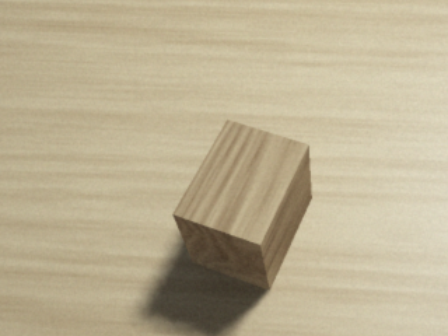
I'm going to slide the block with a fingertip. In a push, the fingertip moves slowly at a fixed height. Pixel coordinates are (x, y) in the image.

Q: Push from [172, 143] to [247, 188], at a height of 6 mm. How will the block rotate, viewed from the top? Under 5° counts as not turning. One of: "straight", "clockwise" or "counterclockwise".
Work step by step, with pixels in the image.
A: In the image, it goes mostly right.
The center of mass is at [248, 205]. Projected to the push's height, it's at [251, 219].
The push's line passes above the center of mass.
Pushing right, above the center of mass, turns it clockwise.
Answer: clockwise
